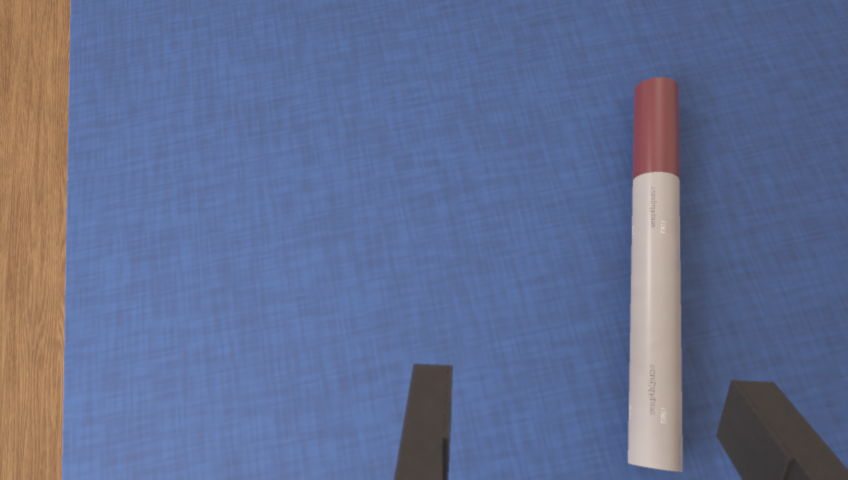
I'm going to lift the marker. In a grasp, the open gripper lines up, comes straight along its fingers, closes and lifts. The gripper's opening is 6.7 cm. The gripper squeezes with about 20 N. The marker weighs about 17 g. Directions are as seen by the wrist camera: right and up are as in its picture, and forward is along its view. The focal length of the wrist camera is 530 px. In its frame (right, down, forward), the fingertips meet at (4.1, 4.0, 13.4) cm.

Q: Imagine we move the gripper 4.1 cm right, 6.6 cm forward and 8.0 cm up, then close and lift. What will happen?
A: It's held firmly, and lifts cleanly.

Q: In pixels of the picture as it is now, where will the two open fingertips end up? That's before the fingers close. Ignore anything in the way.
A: (549, 134) and (731, 138)

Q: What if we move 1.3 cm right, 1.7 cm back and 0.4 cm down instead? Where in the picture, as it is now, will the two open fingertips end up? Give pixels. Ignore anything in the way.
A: (513, 431) and (826, 449)

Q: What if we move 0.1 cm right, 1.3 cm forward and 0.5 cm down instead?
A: (453, 397) and (698, 411)

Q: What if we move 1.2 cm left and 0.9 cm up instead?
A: (406, 359) and (675, 372)
